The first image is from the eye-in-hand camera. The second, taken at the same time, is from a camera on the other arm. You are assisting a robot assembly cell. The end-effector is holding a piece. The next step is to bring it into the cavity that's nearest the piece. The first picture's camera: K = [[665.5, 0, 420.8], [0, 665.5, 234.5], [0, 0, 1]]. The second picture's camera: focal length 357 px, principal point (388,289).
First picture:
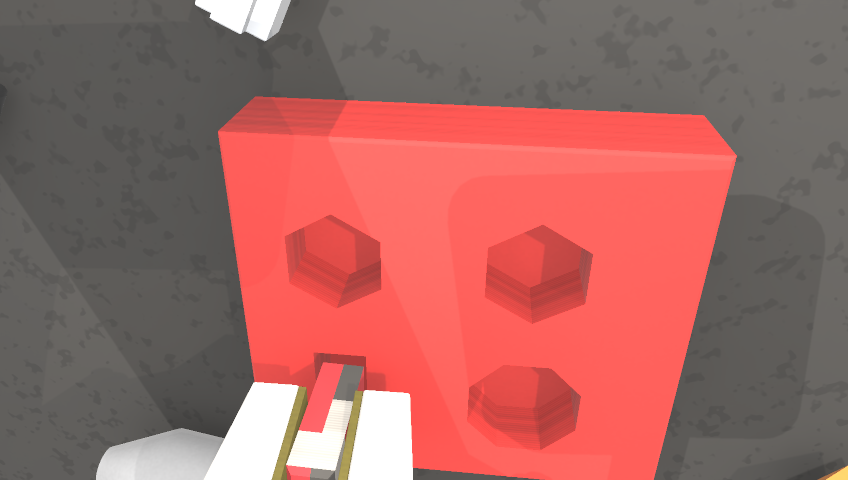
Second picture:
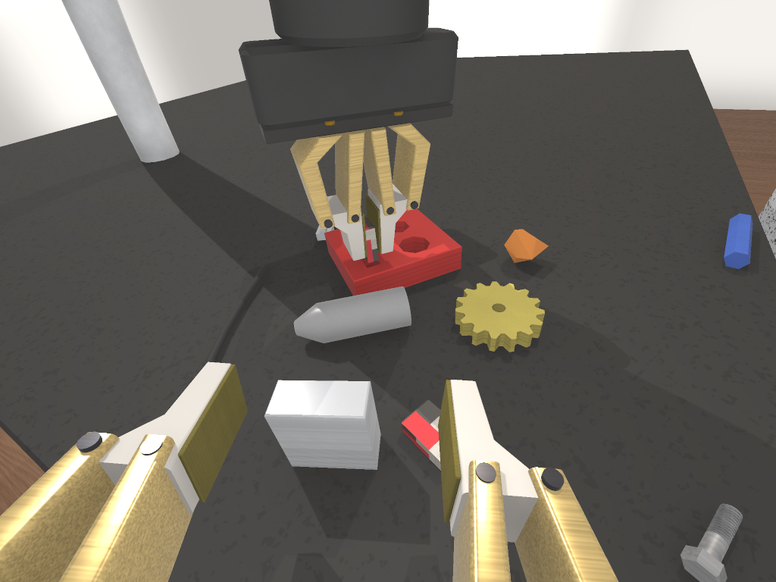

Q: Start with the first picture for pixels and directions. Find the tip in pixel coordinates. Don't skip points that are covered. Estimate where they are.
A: (345,396)
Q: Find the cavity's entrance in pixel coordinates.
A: (342,394)
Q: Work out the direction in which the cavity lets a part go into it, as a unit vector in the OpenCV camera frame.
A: [0.11, -0.48, 0.87]
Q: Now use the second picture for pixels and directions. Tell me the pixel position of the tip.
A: (369,256)
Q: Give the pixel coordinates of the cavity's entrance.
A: (368,258)
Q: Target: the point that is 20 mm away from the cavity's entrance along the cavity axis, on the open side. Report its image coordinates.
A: (364,231)
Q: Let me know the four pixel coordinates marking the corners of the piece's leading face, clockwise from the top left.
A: (362,252), (369,249), (377,260), (369,263)
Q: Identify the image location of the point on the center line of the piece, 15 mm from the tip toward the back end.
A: (366,236)
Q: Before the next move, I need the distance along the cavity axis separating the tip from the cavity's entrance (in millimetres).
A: 1.2
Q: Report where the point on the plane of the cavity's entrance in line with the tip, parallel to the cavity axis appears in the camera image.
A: (369,257)
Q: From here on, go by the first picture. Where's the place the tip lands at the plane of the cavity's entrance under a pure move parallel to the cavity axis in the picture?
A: (346,391)
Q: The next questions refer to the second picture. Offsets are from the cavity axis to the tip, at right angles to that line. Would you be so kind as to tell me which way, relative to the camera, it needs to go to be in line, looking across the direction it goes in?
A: Toward the camera
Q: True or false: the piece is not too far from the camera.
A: False
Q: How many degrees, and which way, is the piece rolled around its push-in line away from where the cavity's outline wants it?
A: 2° clockwise.
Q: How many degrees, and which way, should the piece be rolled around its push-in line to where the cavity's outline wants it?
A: 2° counterclockwise.
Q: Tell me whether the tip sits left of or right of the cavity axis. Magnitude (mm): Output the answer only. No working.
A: 0.6 mm right
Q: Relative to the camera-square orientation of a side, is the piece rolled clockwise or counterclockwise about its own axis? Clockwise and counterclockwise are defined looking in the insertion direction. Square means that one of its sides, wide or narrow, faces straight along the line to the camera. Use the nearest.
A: Counterclockwise
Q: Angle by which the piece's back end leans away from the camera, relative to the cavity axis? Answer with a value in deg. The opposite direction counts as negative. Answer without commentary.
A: 0
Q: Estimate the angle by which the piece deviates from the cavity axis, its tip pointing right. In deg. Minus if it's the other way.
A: 0
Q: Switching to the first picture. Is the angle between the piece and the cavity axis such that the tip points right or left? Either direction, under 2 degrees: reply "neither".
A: neither
